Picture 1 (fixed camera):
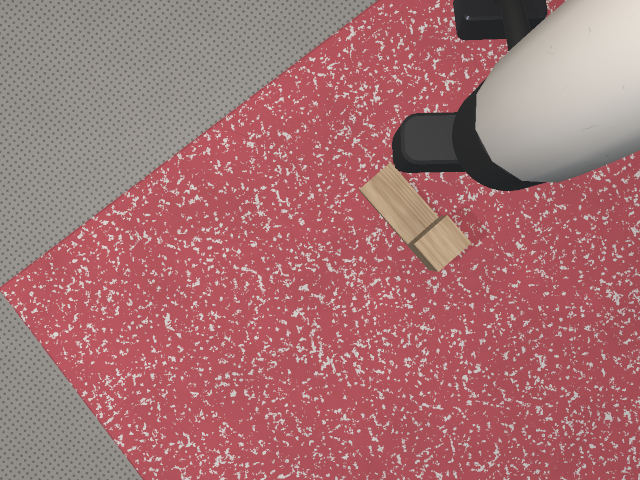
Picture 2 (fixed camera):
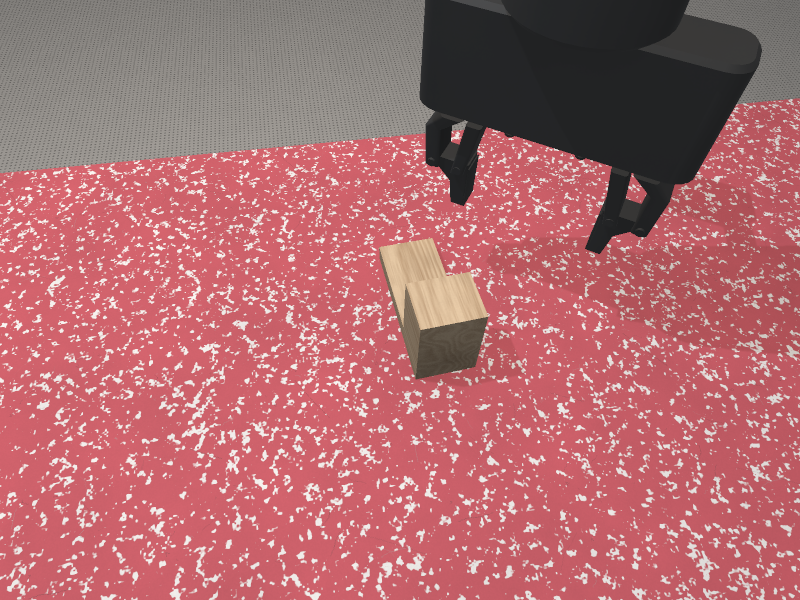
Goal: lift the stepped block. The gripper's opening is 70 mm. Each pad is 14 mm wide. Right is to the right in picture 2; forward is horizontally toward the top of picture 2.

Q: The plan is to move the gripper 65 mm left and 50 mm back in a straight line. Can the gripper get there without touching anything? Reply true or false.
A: true
